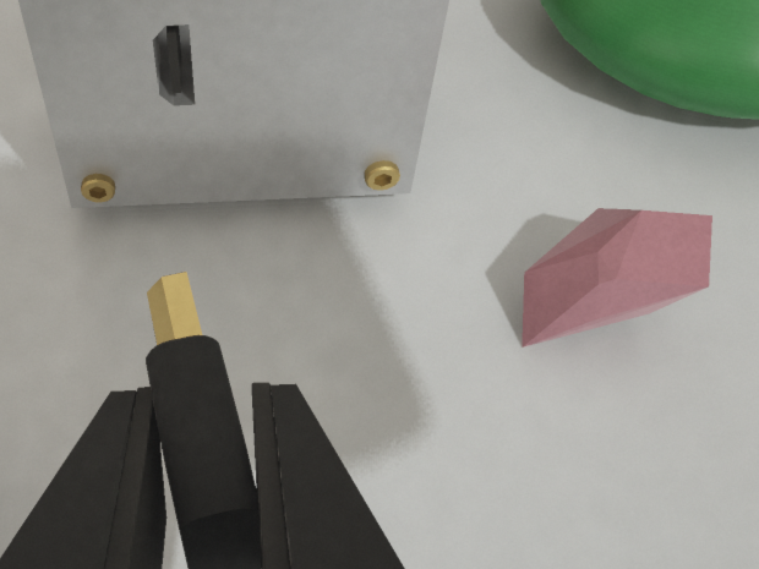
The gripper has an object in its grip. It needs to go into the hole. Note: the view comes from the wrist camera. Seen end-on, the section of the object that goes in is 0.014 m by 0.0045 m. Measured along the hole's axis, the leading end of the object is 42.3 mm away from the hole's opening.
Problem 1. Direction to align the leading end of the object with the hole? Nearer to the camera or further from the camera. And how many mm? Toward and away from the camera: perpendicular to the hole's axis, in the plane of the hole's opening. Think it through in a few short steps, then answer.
Tip at (171, 312), hole at (174, 67)
Gap along the axis ≈ 42.3 mm
Pushed straight in, it lands at (174, 67)
Its miss has a component of 0.2 px nearer to the camera
Scale that way ≈ 5.41 px/mm
Offset = 0.2 / 5.41 = 0.0 mm
Answer: 0.0 mm
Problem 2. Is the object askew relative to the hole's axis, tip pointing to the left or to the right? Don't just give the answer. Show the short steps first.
Tip at (171, 312)
20 mm back along its center line: (209, 485)
If it were straight, that would be at (168, 490)
The difference has a component of 41.2 px to the right
At about 10.63 px/mm, that's 41.2 / 10.63 = 3.9 mm
Its tail end leans asin(3.9 / 20) = 11° that way, so its tip points to the left
Answer: Left
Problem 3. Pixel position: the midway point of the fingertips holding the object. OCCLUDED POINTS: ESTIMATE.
(207, 450)
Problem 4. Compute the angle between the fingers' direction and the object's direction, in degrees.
33°
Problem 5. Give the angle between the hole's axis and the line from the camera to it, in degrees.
39°
